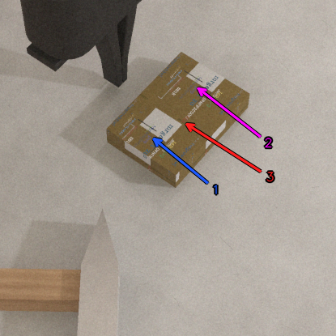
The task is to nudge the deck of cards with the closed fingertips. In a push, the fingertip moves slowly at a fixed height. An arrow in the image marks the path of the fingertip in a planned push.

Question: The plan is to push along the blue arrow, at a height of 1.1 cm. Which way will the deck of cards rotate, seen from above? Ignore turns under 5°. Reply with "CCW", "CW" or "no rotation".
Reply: CW
